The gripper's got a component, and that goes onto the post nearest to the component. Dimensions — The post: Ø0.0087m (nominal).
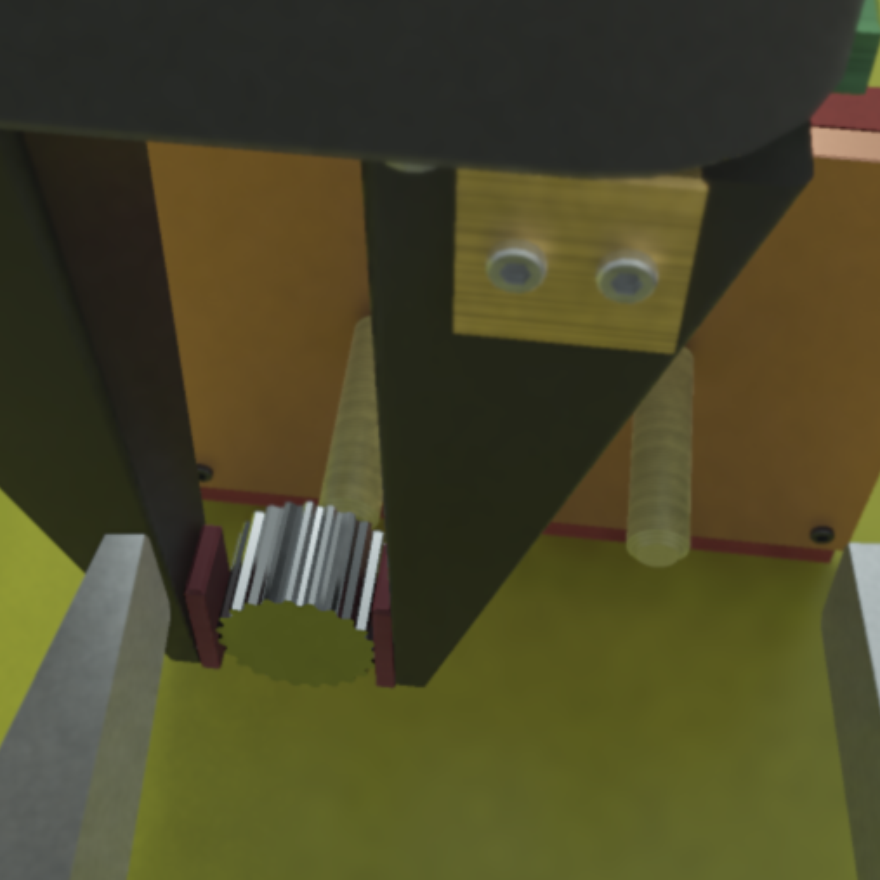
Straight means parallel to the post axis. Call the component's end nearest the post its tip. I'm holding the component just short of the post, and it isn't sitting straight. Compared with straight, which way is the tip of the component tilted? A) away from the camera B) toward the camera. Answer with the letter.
A
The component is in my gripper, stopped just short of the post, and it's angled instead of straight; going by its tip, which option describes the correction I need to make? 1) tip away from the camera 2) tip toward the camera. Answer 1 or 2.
2
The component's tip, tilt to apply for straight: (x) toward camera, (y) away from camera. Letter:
x
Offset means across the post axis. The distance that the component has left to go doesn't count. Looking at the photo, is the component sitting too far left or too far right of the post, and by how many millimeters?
Too far left, 3.2 mm
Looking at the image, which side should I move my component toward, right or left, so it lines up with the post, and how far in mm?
Right, 3.2 mm
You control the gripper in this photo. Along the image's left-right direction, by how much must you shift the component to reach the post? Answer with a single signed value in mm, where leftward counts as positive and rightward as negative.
-3.2 mm
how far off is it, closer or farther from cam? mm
closer, 11.8 mm
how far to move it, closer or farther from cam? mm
farther, 11.8 mm
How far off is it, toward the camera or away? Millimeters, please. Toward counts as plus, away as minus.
+11.8 mm
